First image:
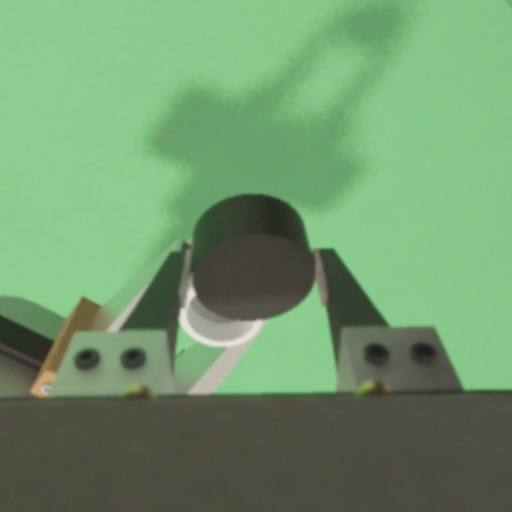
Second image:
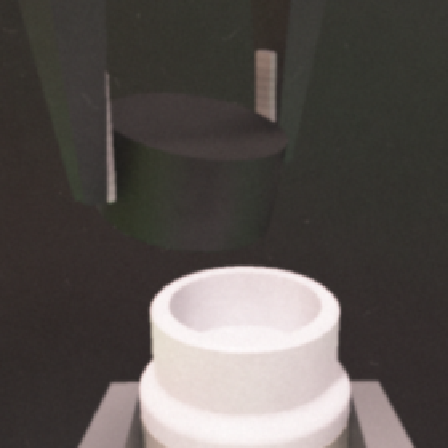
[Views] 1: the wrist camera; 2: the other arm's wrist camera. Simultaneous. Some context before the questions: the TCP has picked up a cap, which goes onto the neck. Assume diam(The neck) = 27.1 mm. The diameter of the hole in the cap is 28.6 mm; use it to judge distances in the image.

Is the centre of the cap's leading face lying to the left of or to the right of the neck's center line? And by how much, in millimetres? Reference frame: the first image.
right, 7.5 mm
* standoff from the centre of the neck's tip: 4.3 mm
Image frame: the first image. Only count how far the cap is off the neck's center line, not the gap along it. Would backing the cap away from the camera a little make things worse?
No
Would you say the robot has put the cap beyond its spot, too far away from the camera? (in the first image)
No
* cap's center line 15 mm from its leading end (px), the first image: (254,277)
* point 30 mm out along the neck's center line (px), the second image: (244,94)
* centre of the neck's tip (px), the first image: (221,315)
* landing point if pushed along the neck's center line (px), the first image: (249,231)
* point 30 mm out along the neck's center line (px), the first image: (217,385)
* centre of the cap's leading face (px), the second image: (183,209)
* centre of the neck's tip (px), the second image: (244,302)
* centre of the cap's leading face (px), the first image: (249,239)
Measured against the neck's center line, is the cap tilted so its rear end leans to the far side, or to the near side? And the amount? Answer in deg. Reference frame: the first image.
far side, 11°
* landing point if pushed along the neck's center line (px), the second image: (184,232)
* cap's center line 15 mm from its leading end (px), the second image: (195,130)
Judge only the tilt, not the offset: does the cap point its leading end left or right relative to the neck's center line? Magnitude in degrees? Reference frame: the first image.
left, 5°
